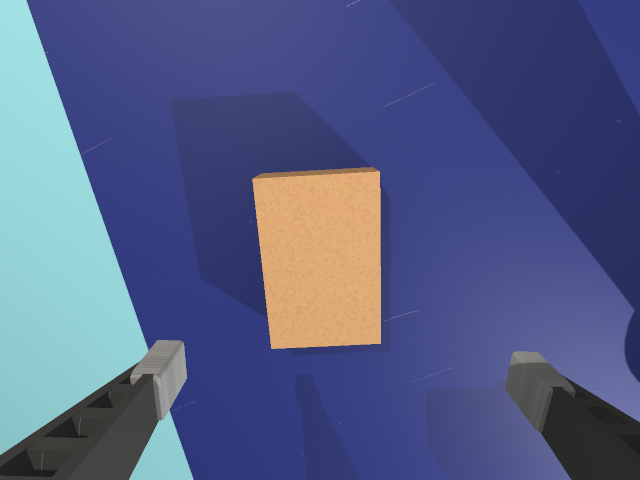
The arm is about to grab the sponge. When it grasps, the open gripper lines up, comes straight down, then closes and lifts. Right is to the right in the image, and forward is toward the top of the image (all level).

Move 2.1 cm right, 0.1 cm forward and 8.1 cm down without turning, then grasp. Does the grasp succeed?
No

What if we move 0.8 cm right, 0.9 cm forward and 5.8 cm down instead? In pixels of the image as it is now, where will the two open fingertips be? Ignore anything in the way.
[250, 264] and [461, 271]
